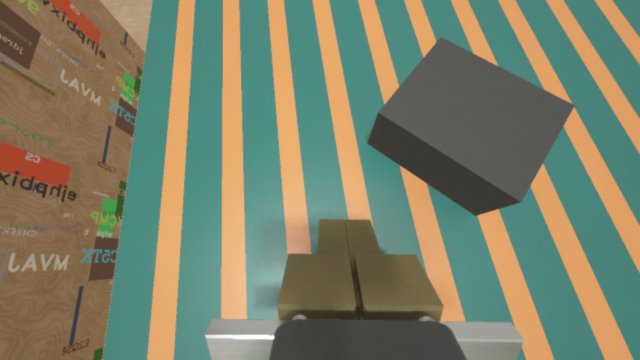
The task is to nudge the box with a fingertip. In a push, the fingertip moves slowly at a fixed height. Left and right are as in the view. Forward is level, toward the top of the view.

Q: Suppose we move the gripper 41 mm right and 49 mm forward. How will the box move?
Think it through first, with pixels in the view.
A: The push goes from (344, 225) to (409, 143).
In the view, it goes mostly up.
The center of mass is at (458, 126). Projected to the push's height, it's at (450, 134).
The push's line passes left of the center of mass.
Pushing up, left of the center of mass, turns it clockwise.
Answer: It slides, and turns clockwise by about 10° (seen from above).

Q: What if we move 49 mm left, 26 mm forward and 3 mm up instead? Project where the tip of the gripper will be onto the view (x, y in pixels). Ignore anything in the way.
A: (256, 178)

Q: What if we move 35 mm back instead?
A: (346, 297)
